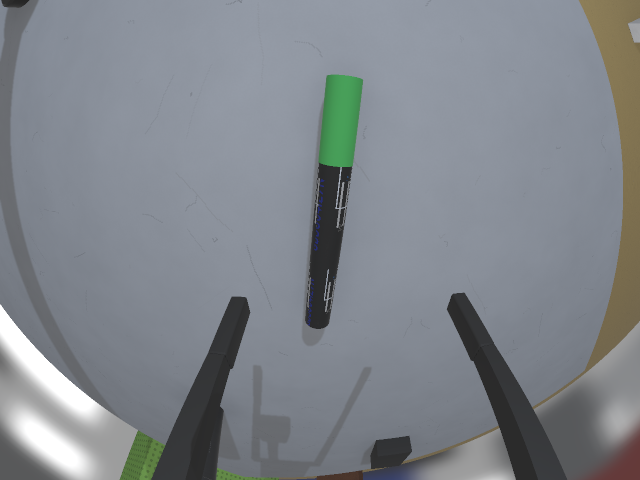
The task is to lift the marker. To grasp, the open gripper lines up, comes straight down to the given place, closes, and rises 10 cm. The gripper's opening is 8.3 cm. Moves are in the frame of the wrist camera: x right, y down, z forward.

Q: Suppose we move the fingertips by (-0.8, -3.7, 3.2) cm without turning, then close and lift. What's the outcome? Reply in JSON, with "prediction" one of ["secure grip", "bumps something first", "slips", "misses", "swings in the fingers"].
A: {"prediction": "secure grip"}

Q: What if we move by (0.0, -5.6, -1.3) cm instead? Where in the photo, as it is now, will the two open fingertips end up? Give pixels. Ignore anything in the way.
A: (240, 156) and (463, 159)

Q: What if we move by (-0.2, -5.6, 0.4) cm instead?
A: (247, 169) and (439, 170)
